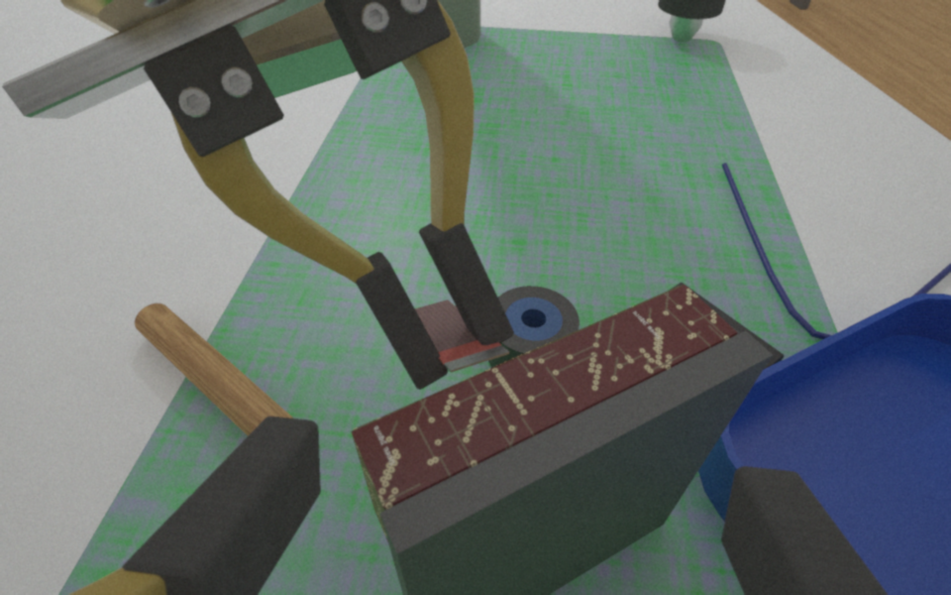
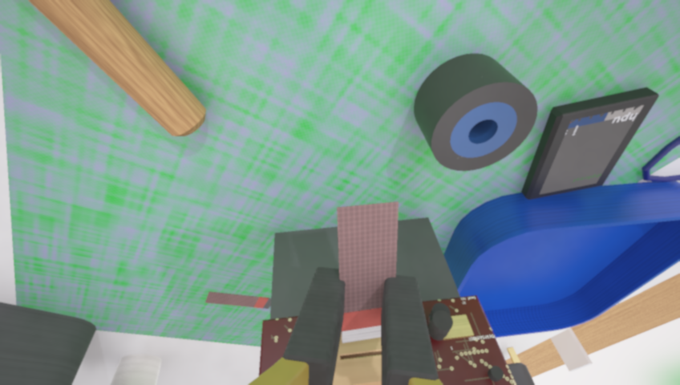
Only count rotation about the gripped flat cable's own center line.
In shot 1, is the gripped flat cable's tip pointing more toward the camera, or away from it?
Toward

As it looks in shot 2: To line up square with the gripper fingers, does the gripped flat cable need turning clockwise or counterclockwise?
Clockwise

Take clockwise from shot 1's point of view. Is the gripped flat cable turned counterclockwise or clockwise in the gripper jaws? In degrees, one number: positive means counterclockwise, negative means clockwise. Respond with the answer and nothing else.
-17

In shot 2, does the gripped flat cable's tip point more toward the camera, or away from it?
Away
